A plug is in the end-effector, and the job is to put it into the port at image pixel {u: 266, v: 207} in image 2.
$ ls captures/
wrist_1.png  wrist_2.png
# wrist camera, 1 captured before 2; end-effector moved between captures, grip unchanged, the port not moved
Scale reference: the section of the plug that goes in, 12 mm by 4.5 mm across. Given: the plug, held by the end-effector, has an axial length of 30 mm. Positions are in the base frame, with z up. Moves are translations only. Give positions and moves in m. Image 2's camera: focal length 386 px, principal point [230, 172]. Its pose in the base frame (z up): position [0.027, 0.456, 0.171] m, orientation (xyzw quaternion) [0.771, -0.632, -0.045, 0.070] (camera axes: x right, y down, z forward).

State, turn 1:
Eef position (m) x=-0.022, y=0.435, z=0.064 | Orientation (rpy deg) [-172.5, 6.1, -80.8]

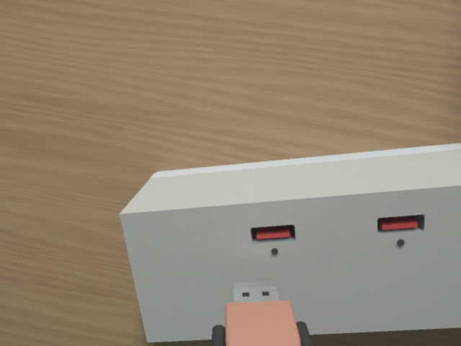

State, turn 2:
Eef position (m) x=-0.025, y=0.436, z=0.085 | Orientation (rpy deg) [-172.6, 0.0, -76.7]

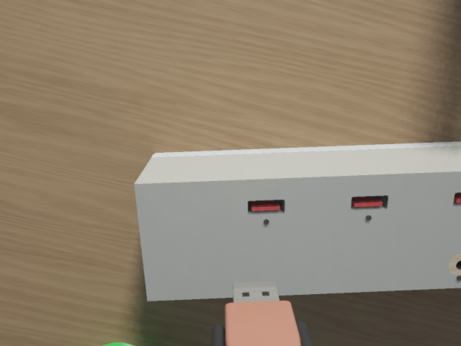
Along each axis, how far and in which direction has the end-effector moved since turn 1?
x=-0.003, y=0.001, z=0.021

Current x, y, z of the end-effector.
x=-0.025, y=0.436, z=0.085

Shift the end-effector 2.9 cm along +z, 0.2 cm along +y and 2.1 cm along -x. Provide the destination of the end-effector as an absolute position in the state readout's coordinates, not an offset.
x=-0.046, y=0.438, z=0.114
